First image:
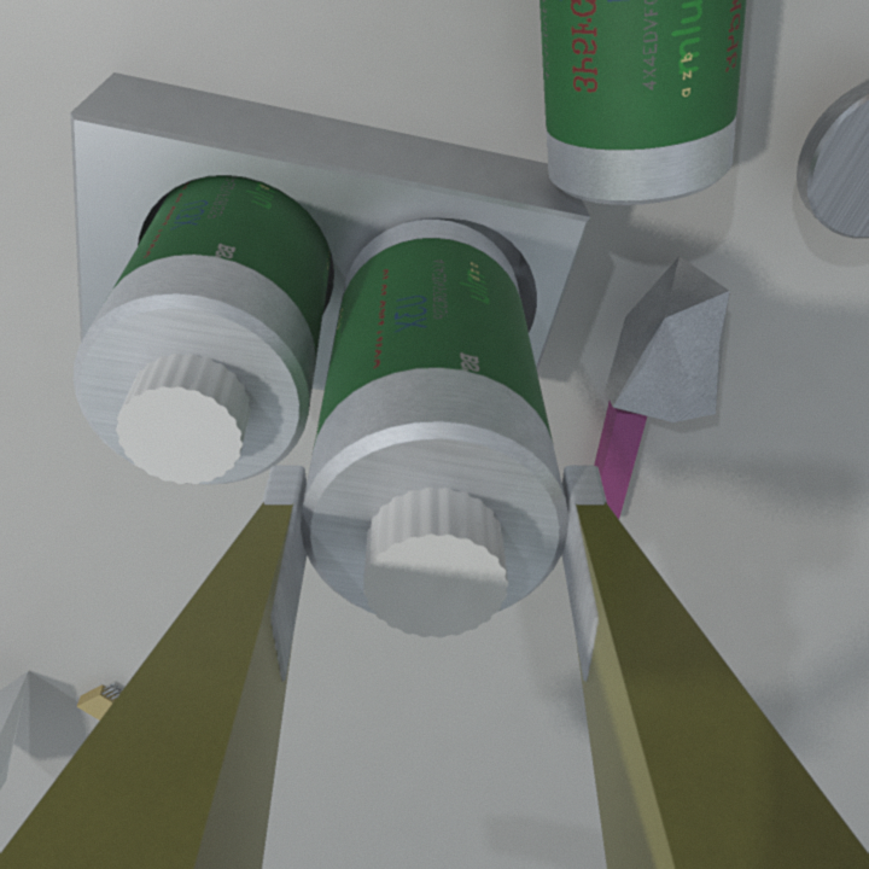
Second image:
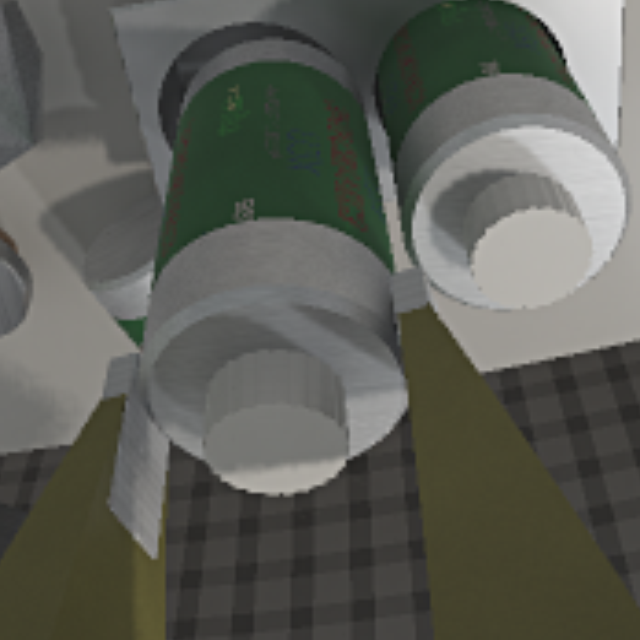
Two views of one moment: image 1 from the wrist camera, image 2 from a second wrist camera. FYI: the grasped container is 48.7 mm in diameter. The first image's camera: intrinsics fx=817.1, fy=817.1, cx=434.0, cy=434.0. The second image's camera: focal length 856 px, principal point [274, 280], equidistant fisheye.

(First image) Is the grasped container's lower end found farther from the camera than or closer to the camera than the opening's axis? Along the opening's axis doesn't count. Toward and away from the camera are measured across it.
closer

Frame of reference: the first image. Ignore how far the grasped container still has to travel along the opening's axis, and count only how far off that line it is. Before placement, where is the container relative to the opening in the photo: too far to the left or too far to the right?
It's too far to the left.

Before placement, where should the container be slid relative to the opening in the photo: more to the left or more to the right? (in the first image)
It should be slid more to the right.

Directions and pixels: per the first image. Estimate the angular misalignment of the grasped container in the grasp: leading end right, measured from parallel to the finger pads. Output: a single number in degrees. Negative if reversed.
-1

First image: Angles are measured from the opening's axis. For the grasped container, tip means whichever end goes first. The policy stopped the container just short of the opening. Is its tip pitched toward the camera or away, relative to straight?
Its tip is pitched away from the camera.
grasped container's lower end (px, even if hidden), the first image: [431, 301]
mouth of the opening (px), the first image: [444, 307]
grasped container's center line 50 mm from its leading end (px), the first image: [432, 397]
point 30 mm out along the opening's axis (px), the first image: [450, 364]
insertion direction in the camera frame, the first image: [-0.04, -0.60, 0.80]
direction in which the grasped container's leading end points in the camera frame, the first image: [-0.01, -0.57, 0.82]
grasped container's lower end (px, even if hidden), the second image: [273, 119]
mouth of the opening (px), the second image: [256, 114]
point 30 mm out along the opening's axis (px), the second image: [249, 172]
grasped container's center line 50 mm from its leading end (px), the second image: [274, 232]
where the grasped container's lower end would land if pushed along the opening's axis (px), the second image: [273, 117]
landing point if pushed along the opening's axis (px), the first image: [430, 299]

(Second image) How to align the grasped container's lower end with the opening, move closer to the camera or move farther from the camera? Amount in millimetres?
closer, 0.5 mm
